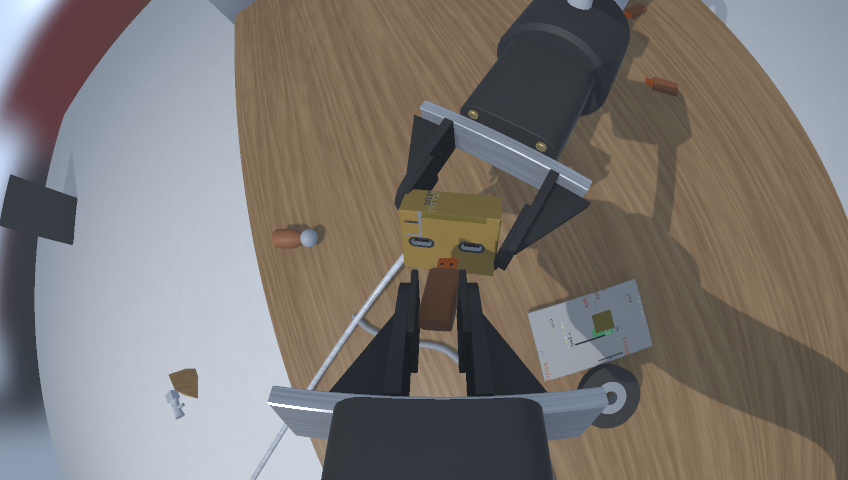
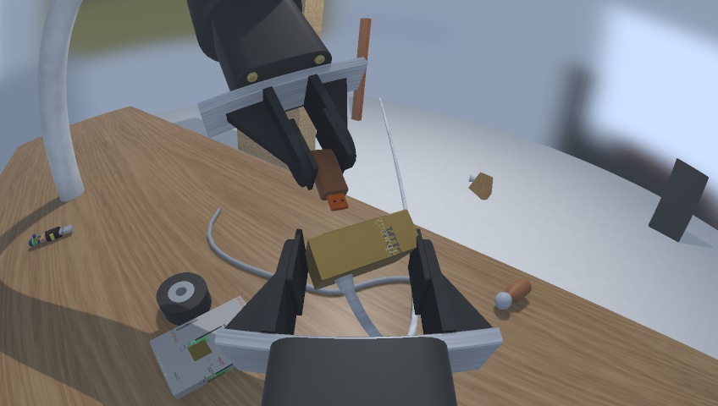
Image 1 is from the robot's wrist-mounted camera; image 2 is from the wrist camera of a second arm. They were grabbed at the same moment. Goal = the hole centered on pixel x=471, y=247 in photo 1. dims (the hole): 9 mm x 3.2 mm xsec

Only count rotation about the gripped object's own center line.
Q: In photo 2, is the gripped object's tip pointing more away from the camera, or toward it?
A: Toward
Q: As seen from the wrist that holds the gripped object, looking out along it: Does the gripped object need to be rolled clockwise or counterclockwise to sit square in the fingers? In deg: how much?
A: Clockwise, 12 degrees
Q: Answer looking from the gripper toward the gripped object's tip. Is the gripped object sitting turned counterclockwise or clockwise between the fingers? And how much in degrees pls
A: Counterclockwise, 12 degrees
